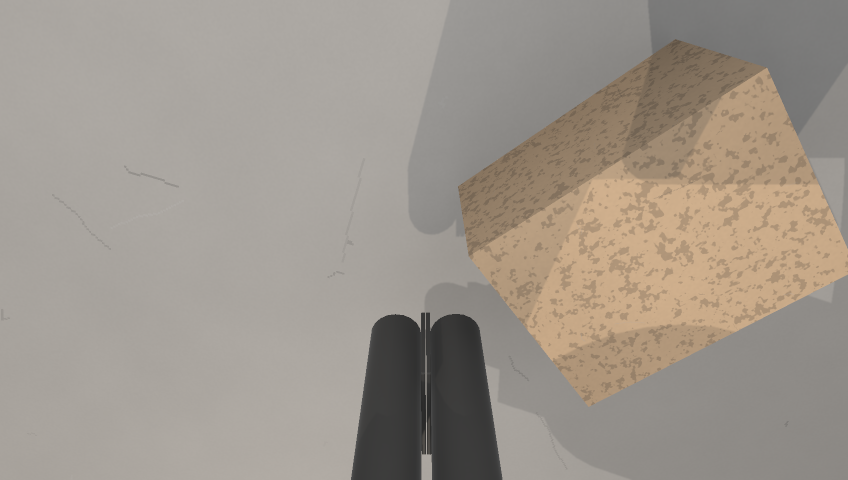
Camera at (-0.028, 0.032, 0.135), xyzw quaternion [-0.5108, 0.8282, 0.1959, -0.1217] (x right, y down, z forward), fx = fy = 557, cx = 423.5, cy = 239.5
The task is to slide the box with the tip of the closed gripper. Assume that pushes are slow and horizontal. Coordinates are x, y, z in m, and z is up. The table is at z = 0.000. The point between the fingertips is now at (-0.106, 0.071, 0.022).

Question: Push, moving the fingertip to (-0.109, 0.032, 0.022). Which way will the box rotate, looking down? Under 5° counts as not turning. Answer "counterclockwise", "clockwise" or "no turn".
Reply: counterclockwise

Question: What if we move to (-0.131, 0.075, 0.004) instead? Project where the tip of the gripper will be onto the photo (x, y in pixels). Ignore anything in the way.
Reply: (451, 377)

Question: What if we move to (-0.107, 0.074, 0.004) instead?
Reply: (415, 315)

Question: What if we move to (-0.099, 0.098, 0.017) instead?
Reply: (320, 358)
